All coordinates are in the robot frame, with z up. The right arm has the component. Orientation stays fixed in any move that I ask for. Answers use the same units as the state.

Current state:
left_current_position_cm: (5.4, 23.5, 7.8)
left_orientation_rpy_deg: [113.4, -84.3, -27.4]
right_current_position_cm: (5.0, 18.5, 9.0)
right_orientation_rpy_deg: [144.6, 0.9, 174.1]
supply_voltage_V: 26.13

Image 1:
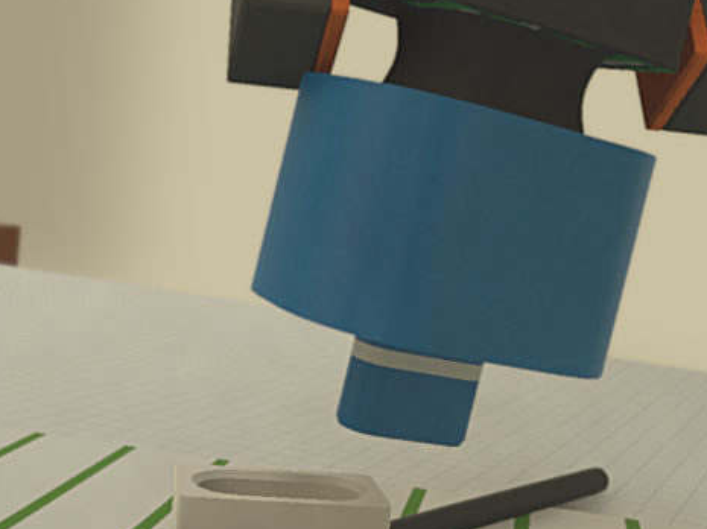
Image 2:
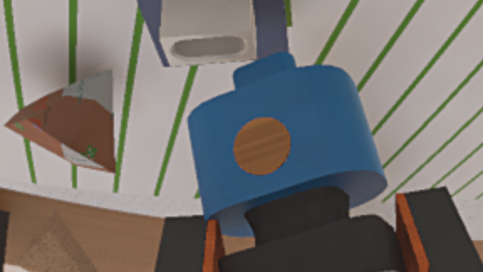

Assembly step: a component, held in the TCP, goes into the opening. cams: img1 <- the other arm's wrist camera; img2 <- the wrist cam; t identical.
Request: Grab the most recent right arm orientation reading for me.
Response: [144.6, 0.9, 174.1]
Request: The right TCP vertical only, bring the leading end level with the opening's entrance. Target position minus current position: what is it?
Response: (0.0, 0.0, -0.7)
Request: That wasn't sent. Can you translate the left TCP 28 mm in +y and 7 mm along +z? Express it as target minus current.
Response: (0.0, 2.8, 0.7)
